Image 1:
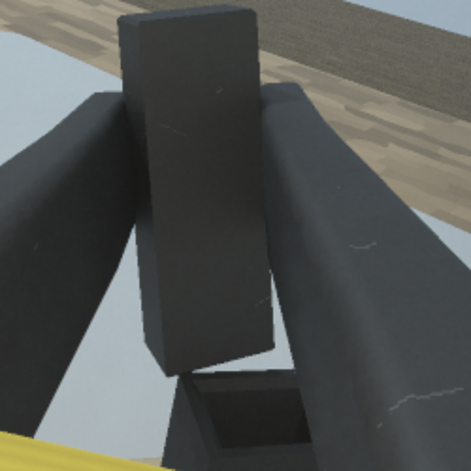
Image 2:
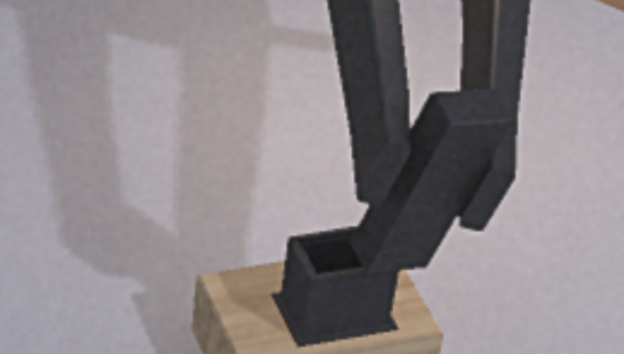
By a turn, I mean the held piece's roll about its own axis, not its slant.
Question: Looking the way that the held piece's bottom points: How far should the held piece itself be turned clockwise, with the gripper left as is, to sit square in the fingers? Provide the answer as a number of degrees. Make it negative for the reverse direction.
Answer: 24
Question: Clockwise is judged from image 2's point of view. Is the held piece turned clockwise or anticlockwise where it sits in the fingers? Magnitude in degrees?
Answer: 24° anticlockwise
